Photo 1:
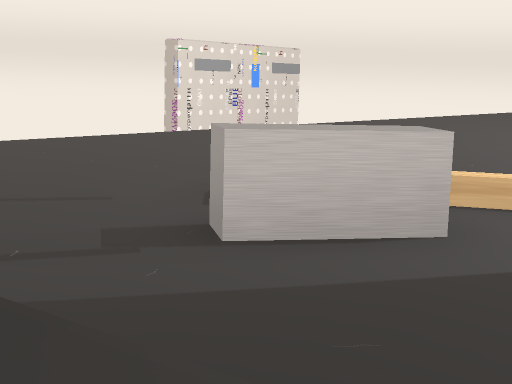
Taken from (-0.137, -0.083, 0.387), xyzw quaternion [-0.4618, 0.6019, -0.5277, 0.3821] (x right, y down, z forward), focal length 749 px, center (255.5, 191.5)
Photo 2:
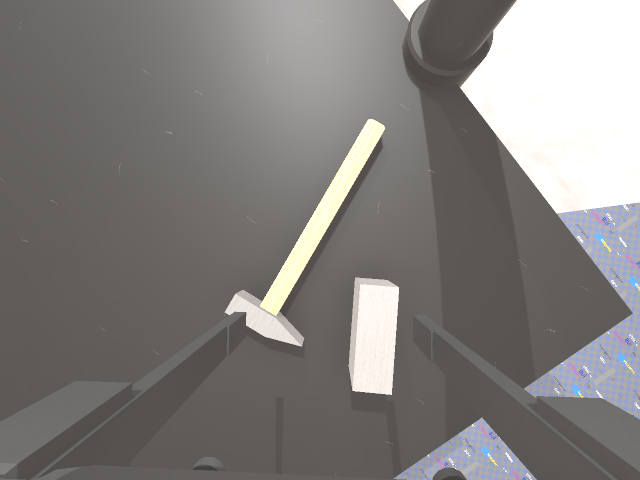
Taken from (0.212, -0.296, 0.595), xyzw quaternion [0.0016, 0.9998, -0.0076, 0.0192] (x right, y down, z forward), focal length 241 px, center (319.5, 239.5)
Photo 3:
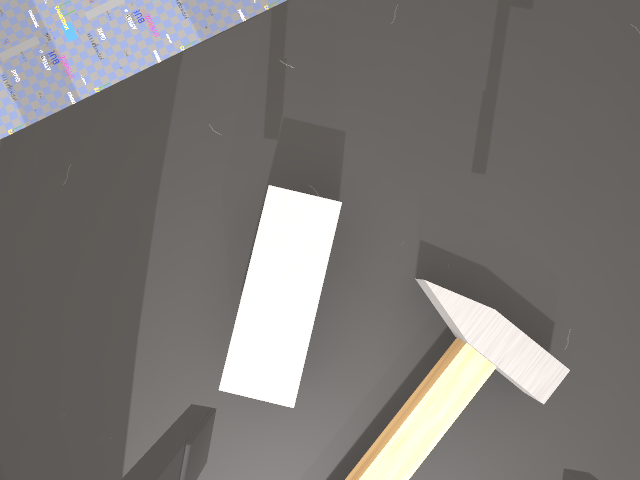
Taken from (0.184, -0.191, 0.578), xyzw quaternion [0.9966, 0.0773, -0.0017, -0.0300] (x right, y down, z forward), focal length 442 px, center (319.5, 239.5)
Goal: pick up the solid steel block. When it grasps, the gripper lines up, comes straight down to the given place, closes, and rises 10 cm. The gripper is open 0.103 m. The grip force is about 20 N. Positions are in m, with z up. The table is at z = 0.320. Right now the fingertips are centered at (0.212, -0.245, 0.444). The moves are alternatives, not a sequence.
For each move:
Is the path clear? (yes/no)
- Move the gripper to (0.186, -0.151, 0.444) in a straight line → yes
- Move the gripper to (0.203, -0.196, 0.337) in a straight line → no
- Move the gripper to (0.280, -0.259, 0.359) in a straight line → yes
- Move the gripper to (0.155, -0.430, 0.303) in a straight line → no
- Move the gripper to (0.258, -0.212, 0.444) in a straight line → yes
